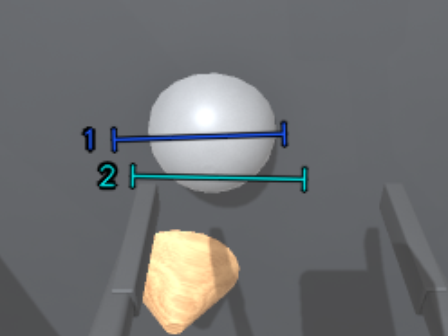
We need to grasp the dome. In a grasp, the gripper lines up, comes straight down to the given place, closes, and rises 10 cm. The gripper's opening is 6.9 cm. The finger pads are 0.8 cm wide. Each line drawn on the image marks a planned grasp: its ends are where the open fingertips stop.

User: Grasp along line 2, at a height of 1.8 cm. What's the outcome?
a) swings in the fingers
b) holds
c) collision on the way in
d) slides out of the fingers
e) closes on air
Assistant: d
